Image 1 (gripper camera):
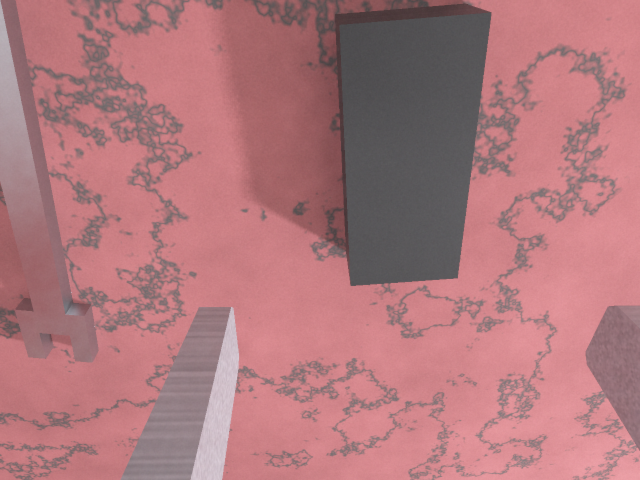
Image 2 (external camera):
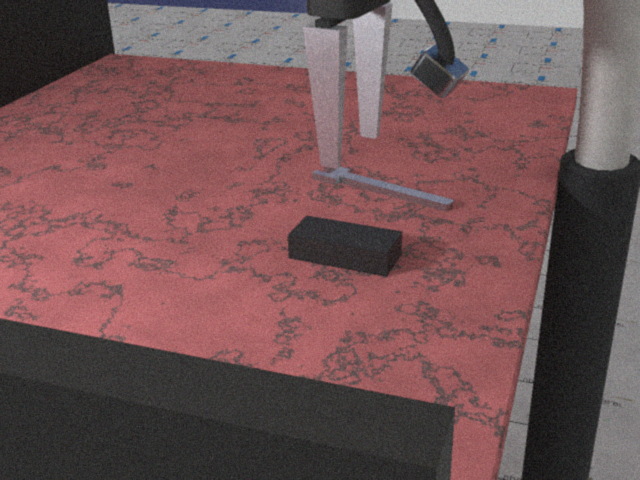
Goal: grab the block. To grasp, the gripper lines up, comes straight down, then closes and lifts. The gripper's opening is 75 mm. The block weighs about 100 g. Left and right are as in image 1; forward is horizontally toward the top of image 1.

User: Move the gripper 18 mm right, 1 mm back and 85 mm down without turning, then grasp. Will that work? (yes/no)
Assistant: yes

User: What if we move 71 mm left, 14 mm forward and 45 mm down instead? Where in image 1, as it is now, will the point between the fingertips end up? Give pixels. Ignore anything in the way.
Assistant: [129, 177]

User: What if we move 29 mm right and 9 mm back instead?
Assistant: [543, 356]
